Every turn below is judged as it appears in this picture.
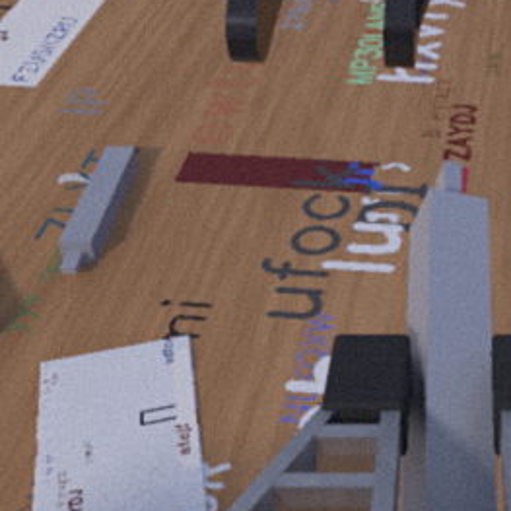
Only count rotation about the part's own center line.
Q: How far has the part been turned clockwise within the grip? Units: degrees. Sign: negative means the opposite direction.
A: 18
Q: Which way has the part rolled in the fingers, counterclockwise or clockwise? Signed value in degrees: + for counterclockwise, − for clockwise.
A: -18
